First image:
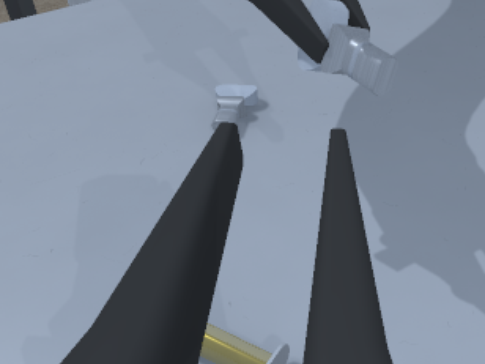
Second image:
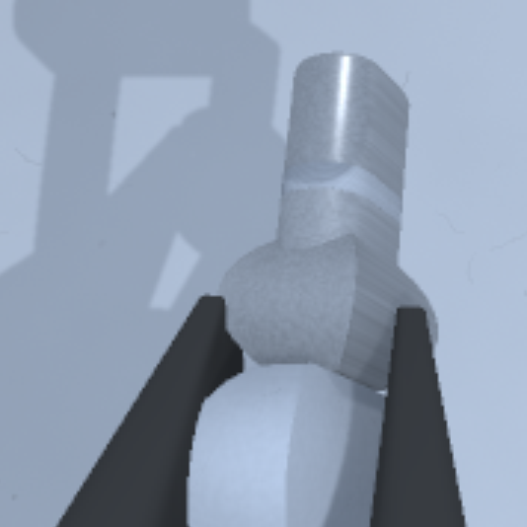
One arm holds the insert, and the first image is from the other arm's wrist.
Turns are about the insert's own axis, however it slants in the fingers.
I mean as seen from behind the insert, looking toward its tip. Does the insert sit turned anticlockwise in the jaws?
Yes
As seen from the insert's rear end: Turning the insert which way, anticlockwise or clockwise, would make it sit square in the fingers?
Clockwise
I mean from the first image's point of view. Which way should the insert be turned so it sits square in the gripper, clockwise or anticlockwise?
Anticlockwise
